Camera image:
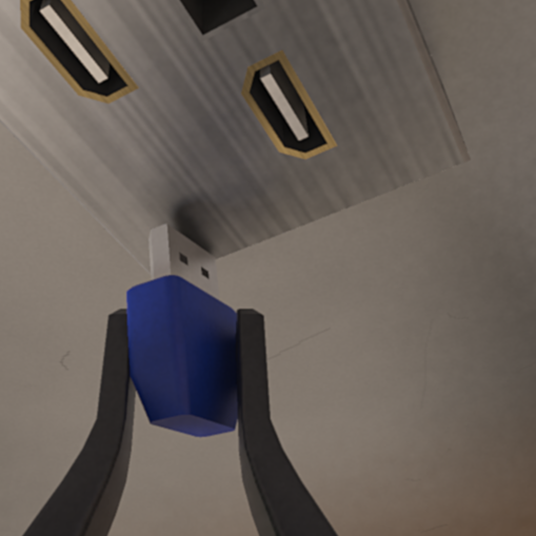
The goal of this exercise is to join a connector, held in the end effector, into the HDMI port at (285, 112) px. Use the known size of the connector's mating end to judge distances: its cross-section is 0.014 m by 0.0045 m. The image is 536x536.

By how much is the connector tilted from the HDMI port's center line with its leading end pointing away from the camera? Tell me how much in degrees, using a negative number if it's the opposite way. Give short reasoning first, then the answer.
Leading end at (179,244)
20 mm back along its center line: (189,373)
If it were straight, that would be at (175,355)
The difference has a component of 24.4 px away from the camera
At about 4.22 px/mm, that's 24.4 / 4.22 = 5.8 mm
Its rear end leans asin(5.8 / 20) = 17° that way, so its leading end points towards the camera
Answer: -17
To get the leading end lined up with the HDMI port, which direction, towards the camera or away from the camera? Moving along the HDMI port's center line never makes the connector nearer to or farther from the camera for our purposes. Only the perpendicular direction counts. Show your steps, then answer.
Leading end at (179,244), HDMI port at (285,112)
Gap along the axis ≈ 2.1 mm
Pushed straight in, it lands at (179,234)
Its miss has a component of 117.8 px away from the camera
Scale that way ≈ 5.41 px/mm
Offset = 117.8 / 5.41 = 21.8 mm
Answer: towards
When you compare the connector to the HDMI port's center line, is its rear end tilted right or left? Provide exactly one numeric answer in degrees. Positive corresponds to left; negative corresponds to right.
-4
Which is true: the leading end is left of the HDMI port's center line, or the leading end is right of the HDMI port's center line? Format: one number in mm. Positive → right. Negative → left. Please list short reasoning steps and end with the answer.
Leading end at (179,244), HDMI port at (285,112)
Gap along the axis ≈ 2.1 mm
Pushed straight in, it lands at (179,234)
Its miss has a component of 108.6 px left
Scale that way ≈ 7.16 px/mm
Offset = 108.6 / 7.16 = 15.2 mm
Answer: -15.2
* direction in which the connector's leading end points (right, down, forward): [-0.09, -0.90, 0.42]
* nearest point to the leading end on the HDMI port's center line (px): (286,122)
